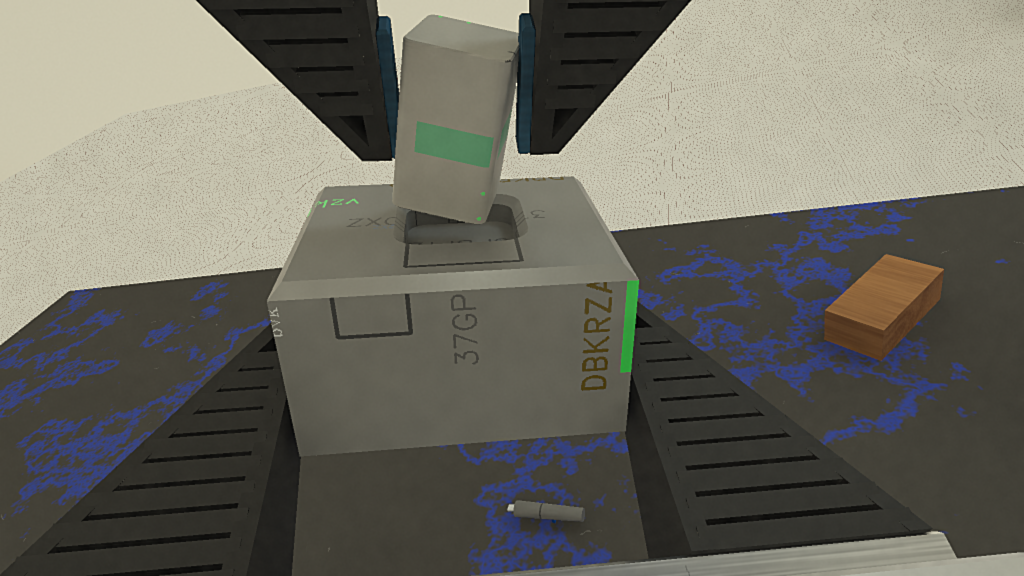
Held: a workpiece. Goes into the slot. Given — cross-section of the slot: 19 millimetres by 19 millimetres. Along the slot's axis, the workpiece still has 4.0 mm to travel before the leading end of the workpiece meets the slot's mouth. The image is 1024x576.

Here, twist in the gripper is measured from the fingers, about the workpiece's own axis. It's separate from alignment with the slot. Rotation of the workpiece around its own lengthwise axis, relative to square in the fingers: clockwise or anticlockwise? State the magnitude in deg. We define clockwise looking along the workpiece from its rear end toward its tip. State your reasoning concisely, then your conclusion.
Across its tip, its midline runs from [403, 184] to [492, 204]
Square in the fingers, that would run from [401, 190] to [492, 199]
So it's rolled about 15° clockwise
=> 15° clockwise

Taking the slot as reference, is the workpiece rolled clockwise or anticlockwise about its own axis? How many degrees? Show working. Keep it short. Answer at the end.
Across its tip, its midline runs from [403, 184] to [492, 204]
Matched to the slot, that would run from [401, 190] to [493, 199]
So it's rolled about 14° clockwise
=> 14° clockwise

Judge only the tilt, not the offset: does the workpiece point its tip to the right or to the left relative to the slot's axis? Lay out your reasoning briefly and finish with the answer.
Tip at [447, 194]
20 mm back along its center line: [462, 78]
If it were straight, that would be at [440, 71]
The difference has a component of 21.2 px to the right
At about 6.59 px/mm, that's 21.2 / 6.59 = 3.2 mm
Its rear end leans asin(3.2 / 20) = 9° that way, so its tip points to the left
=> Left

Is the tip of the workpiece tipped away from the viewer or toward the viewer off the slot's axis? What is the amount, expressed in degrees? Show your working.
If it were straight, the workpiece would be seen about 70° from end-on
It's seen about 61° from end-on
Its rear end leans 70 - 61 = 9° toward the viewer, so its tip points away from the viewer
=> 9° away

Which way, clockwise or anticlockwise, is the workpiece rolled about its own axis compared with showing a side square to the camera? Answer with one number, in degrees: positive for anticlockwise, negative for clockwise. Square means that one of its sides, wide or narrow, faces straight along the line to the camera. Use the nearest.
-10
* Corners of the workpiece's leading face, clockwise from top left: [415, 165], [500, 184], [483, 227], [389, 205]
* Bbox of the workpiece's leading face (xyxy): [389, 165, 500, 227]
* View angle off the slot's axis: 69°
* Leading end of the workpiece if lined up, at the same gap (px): [459, 194]
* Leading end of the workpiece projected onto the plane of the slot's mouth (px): [449, 217]
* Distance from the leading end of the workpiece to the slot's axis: 1.9 mm
